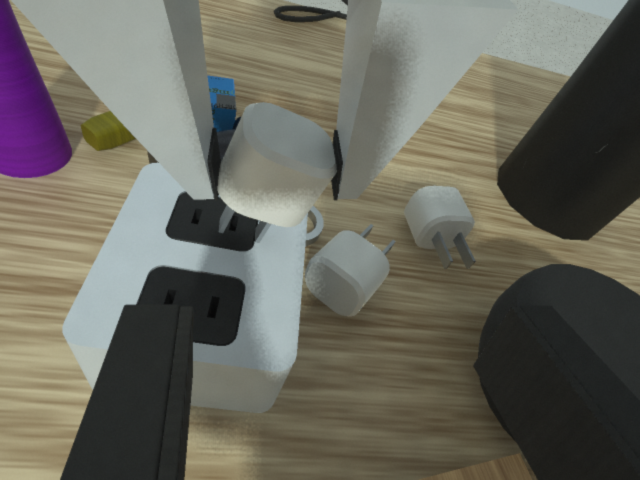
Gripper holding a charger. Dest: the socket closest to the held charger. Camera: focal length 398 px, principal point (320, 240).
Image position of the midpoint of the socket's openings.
(215, 219)

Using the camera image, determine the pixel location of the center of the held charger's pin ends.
(239, 231)

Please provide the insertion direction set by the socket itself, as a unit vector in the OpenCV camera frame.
[-0.24, 0.62, 0.74]

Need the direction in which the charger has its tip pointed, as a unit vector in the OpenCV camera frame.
[-0.48, 0.61, 0.63]

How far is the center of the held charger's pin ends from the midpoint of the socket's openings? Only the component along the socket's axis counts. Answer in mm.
2 mm

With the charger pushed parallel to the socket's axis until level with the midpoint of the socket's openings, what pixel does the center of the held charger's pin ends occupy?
(238, 235)

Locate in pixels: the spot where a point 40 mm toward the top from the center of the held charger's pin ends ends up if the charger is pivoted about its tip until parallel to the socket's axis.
(253, 135)

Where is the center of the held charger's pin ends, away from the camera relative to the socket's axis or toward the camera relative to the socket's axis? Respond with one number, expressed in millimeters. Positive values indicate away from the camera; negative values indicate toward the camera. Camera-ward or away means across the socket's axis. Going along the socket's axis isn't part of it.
-6

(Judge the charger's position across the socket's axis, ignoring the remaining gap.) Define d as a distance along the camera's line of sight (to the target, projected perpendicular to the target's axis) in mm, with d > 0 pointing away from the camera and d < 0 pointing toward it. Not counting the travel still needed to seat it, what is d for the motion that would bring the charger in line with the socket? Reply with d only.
6

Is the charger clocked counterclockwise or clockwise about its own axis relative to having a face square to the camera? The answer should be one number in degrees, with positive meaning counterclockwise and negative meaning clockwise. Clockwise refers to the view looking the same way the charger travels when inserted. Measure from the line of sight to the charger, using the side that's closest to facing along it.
19

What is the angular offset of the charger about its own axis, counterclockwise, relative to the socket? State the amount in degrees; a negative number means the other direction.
6

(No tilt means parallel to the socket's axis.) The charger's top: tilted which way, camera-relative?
Away from the camera.

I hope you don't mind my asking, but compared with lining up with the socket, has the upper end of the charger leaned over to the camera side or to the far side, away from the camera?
Far side

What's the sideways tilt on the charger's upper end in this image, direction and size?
Right, 15°

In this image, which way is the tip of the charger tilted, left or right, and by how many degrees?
Left, 15 degrees
